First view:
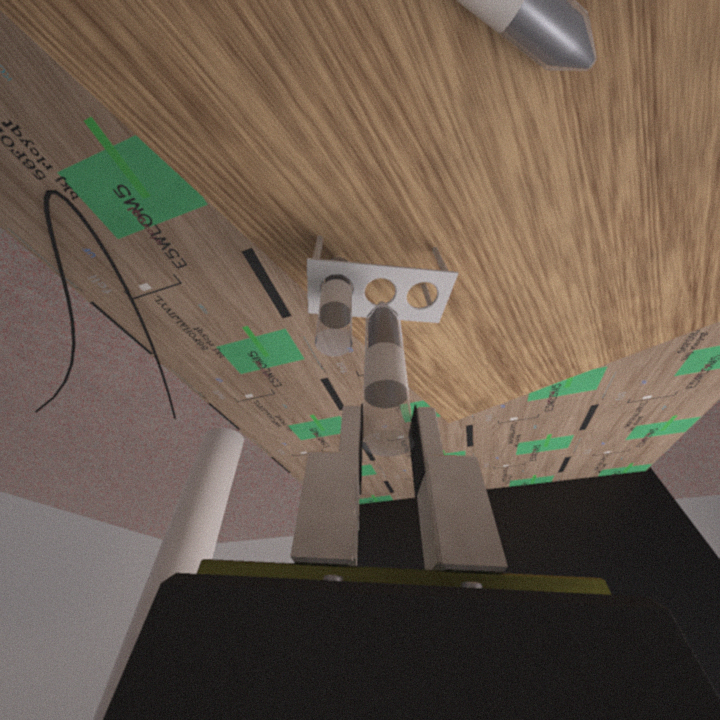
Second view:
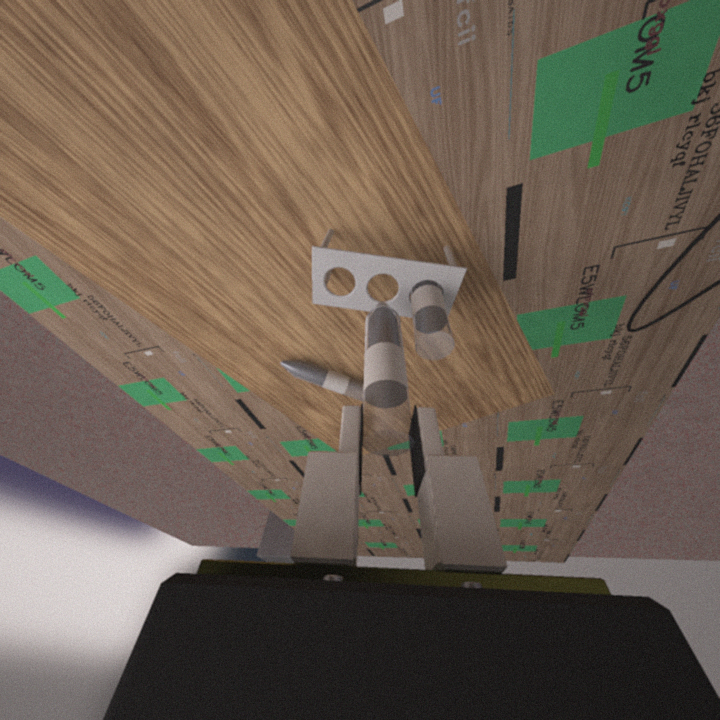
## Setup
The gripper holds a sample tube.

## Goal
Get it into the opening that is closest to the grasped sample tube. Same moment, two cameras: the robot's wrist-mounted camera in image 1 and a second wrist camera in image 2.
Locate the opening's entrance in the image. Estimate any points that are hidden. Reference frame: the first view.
[380, 292]
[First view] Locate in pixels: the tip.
[382, 304]
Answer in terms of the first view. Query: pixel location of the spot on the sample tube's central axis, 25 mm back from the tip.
[383, 326]
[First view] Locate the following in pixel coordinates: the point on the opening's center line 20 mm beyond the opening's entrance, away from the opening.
[382, 308]
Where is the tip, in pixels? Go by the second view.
[382, 304]
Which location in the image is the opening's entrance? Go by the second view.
[383, 289]
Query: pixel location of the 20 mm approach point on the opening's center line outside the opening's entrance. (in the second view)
[382, 303]
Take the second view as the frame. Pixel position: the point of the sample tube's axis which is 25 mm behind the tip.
[383, 326]
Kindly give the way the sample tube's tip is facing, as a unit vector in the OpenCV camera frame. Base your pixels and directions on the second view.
[0.04, -0.70, 0.71]
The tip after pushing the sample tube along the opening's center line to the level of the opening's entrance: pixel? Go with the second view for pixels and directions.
[382, 291]
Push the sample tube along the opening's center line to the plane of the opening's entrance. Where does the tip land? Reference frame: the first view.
[380, 290]
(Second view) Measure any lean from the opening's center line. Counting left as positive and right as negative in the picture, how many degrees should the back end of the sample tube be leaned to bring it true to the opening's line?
3°
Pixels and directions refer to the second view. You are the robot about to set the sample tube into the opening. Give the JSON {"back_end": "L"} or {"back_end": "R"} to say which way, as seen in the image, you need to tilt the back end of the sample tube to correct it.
{"back_end": "L"}
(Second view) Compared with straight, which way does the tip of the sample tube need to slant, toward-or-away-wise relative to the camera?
Away from the camera
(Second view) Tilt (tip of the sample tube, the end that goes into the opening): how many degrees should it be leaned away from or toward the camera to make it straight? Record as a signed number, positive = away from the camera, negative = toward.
2°
